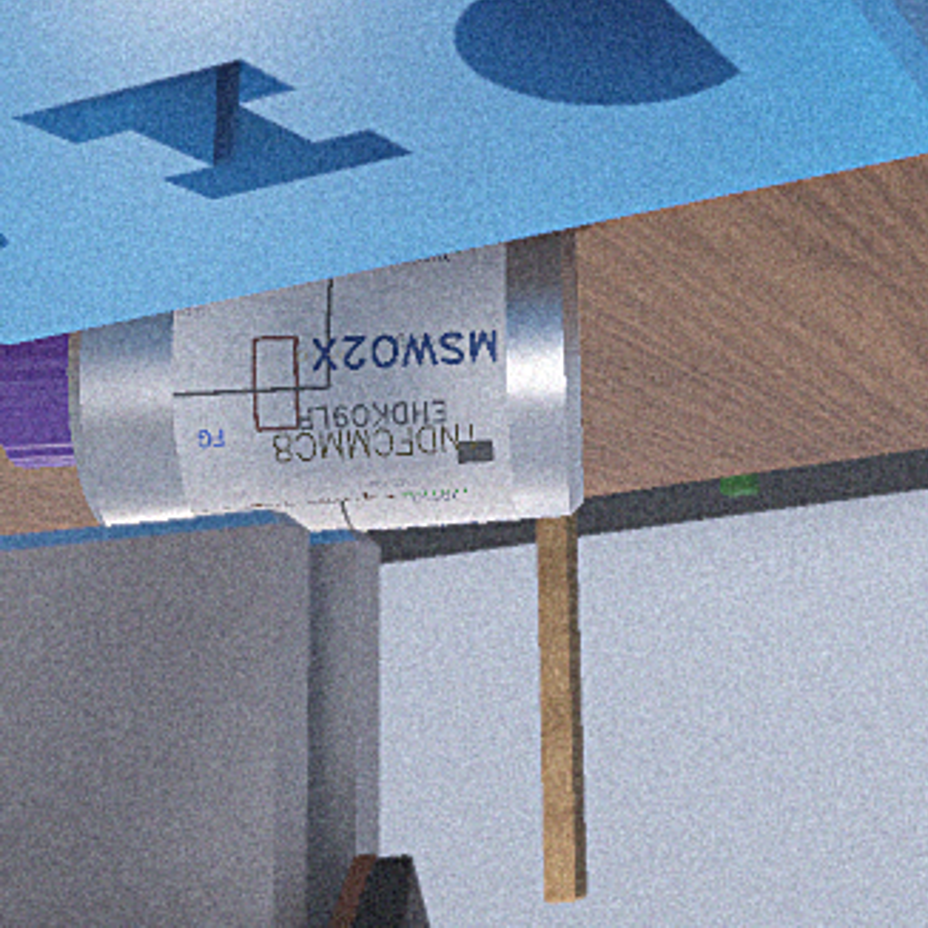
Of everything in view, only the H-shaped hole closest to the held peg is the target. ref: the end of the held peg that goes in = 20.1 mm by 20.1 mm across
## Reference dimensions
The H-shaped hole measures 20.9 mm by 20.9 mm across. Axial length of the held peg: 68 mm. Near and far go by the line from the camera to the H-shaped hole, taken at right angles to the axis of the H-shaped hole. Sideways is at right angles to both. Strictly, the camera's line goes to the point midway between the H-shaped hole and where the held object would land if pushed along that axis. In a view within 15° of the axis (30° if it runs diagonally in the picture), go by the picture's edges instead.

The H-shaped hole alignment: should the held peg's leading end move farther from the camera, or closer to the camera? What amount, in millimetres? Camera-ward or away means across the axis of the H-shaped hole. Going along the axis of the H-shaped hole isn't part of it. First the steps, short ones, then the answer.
Tip at [195, 533], H-shaped hole at [225, 136]
Gap along the axis ≈ 32.0 mm
Pushed straight in, it lands at [216, 132]
Its miss has a component of 3.6 px closer to the camera
Scale that way ≈ 4.84 px/mm
Offset = 3.6 / 4.84 = 0.7 mm
=> 0.7 mm farther
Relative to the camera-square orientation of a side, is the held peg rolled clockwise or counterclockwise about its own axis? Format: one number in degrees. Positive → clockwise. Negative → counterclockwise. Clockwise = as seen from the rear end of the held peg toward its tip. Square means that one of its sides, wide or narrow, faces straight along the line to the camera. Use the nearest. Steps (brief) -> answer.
Across its tip, its midline runs from [71, 545] to [317, 520]
Square to the camera, that would run from [54, 540] to [325, 526]
So it's rolled about 24° counterclockwise
=> -24
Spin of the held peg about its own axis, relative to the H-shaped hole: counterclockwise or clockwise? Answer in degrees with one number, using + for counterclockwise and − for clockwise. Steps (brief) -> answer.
Across its tip, its midline runs from [71, 545] to [317, 520]
Matched to the H-shaped hole, that would run from [96, 547] to [297, 517]
So it's rolled about 18° clockwise
=> -18
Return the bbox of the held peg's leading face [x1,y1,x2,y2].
[13, 511, 348, 552]
